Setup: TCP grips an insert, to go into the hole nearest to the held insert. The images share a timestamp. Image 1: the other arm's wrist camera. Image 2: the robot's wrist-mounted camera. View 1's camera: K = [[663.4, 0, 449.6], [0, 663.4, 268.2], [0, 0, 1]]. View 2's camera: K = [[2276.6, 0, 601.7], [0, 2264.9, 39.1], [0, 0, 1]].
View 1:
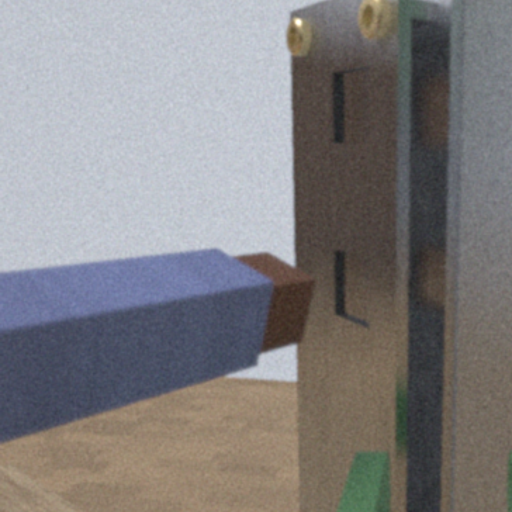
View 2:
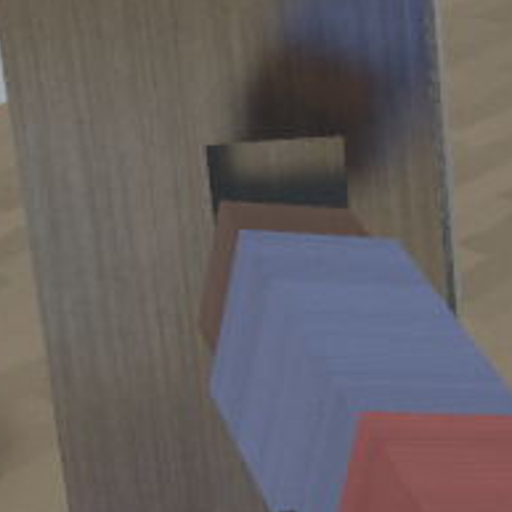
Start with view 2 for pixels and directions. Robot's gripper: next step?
Tilt the insert's rear end 17° left and 4° to the far side, pivoting on its tip. Roll it 16° counterclockwise, as seen from its rear end. Then slide it straight in.
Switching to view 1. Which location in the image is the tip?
(286, 296)
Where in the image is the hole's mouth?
(351, 287)
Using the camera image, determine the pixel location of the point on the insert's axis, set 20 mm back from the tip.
(182, 317)
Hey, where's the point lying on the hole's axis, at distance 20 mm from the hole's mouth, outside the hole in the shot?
(244, 301)
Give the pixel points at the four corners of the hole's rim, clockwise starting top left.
(334, 249), (369, 258), (369, 328), (334, 314)
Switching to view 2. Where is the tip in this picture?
(272, 264)
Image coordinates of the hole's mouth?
(280, 202)
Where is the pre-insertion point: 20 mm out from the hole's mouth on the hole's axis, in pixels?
(267, 303)
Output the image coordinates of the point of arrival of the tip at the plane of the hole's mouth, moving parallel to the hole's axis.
(279, 202)
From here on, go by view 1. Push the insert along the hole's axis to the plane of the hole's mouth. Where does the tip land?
(350, 288)
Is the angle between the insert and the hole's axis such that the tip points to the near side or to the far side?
far side
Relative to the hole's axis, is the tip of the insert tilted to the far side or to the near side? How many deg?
18° to the far side
